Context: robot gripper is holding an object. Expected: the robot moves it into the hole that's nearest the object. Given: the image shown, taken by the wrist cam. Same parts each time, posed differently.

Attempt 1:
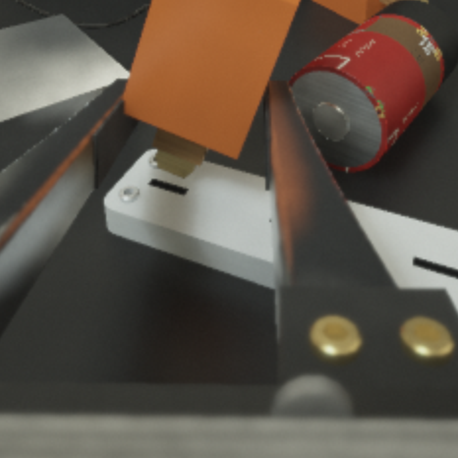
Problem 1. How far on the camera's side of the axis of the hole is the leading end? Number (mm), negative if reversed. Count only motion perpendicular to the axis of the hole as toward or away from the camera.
-2.1
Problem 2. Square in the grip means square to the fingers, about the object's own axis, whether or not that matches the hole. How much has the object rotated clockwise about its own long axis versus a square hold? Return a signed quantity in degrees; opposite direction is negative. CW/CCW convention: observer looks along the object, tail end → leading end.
10
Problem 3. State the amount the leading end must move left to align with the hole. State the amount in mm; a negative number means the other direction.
1.2
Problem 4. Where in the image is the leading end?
(171, 171)
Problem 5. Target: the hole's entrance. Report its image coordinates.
(168, 186)
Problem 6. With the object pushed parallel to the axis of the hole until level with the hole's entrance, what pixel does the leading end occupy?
(172, 180)

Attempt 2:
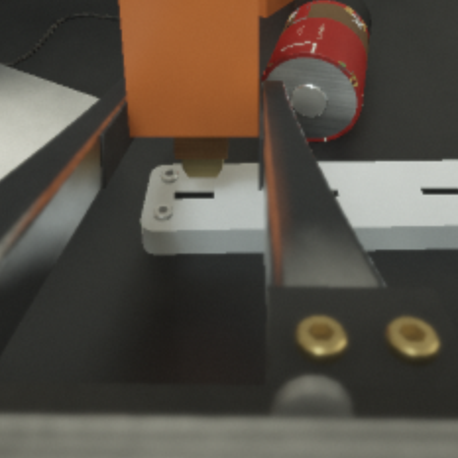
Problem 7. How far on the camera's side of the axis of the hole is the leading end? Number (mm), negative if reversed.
2.1
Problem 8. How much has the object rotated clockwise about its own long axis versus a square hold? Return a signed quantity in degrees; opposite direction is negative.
0
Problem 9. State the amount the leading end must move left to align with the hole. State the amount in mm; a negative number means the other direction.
2.5
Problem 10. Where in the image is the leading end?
(203, 175)
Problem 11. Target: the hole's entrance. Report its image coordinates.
(194, 195)
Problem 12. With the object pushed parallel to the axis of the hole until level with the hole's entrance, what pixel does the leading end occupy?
(204, 199)
